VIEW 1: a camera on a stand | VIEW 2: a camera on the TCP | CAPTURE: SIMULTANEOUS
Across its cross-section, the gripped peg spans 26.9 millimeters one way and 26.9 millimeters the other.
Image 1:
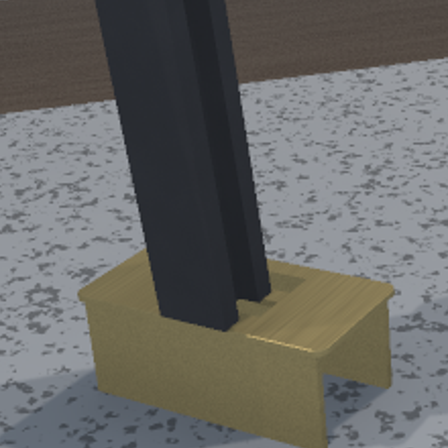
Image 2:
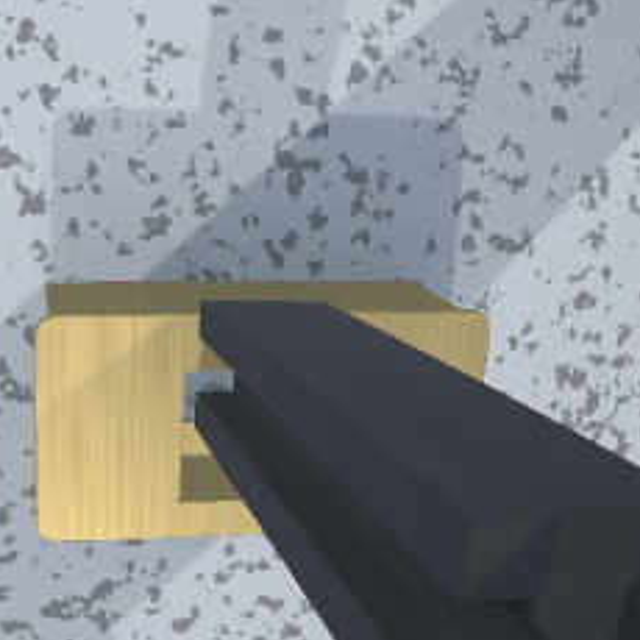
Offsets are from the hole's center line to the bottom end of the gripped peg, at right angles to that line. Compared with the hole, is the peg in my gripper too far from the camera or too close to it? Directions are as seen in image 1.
It's too close to the camera.
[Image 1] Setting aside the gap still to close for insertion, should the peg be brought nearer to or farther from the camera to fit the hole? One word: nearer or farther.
farther
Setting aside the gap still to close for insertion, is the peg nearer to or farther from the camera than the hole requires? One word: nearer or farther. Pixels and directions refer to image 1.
nearer
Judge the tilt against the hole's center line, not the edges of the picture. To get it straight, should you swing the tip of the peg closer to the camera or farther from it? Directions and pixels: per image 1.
closer
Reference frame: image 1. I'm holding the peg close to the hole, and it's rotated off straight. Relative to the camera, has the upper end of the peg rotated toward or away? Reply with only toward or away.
toward
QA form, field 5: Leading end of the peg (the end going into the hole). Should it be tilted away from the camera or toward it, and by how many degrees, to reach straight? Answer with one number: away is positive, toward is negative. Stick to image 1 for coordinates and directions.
-3°
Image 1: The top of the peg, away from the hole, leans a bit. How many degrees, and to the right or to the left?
4° to the left
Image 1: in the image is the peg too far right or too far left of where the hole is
too far left
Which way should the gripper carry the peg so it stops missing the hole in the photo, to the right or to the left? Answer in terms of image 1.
It should carry it to the right.
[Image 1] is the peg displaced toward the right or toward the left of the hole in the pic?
toward the left
